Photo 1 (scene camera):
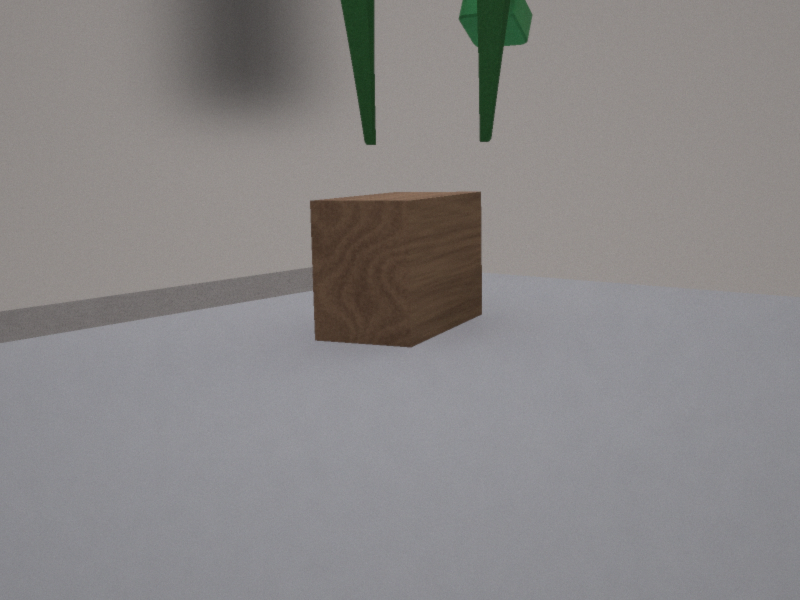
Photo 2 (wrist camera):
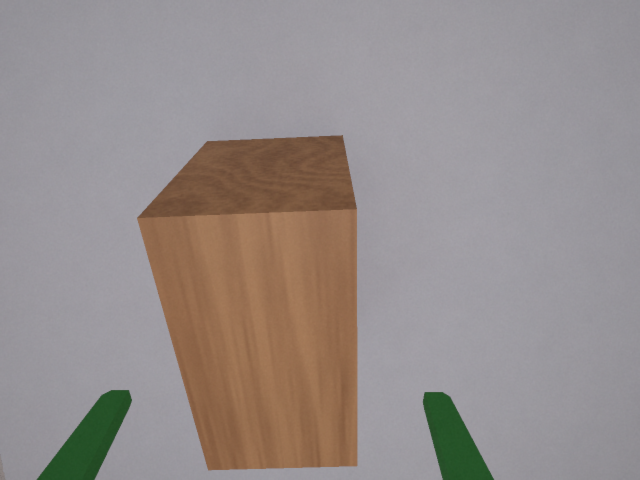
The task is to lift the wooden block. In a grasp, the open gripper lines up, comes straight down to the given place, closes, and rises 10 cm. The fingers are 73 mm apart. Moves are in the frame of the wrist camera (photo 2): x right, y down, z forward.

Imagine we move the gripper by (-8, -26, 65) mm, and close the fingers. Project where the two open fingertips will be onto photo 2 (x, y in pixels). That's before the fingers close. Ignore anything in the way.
(185, 270) and (364, 271)

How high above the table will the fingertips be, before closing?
41 mm

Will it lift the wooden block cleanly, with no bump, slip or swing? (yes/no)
yes

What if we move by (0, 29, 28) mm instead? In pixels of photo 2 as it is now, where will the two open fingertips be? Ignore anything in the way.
(171, 454) and (401, 455)
